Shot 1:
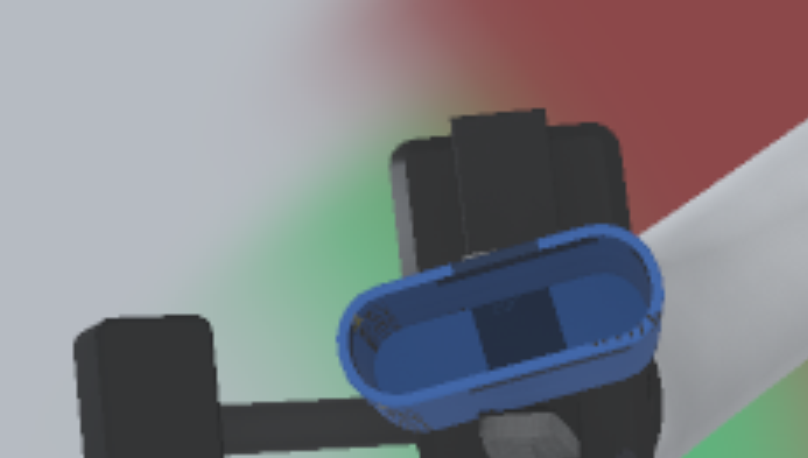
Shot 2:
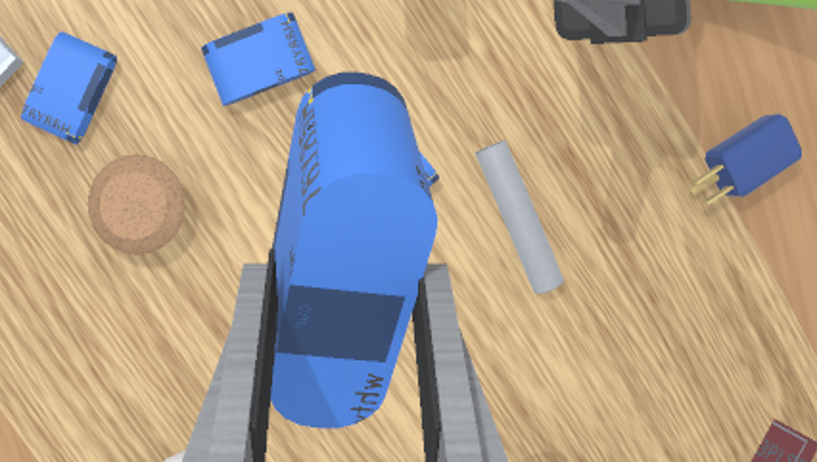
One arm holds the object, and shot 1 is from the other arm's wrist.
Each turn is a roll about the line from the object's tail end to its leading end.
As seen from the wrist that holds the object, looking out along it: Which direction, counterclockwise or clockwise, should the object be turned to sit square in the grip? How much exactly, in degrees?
10.9° counterclockwise
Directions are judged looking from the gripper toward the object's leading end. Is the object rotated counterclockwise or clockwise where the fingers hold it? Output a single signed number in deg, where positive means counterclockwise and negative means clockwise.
-10.9
